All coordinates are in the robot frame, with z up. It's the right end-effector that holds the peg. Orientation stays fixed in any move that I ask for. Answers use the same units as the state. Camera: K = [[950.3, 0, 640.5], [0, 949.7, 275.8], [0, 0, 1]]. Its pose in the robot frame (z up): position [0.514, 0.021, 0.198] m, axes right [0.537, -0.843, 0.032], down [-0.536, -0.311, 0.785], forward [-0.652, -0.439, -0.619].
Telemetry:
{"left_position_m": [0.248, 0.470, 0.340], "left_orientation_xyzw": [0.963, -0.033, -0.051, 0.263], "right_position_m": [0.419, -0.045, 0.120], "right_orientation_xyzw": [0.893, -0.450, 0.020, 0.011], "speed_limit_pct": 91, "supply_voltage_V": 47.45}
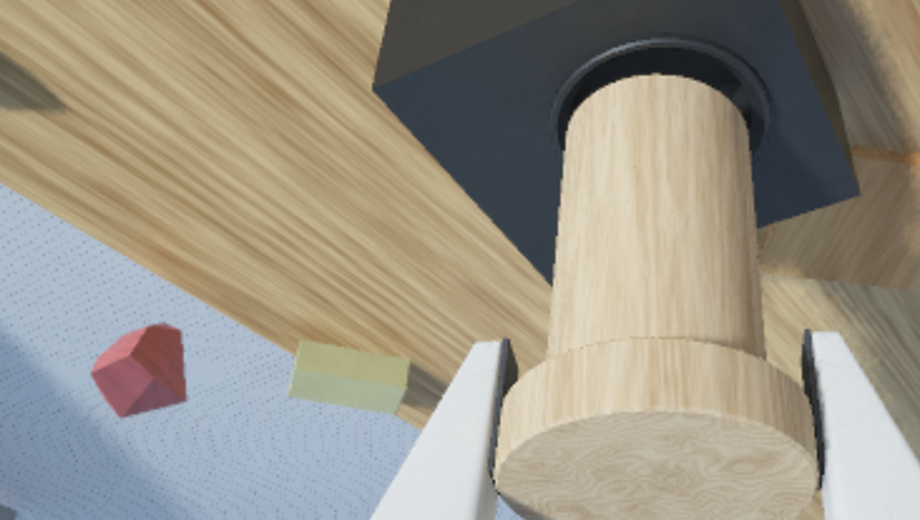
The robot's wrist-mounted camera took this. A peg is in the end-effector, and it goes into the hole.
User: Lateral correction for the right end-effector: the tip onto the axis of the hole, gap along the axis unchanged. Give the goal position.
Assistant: [0.419, -0.046, 0.120]

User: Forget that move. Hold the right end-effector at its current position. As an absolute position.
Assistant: [0.419, -0.045, 0.120]
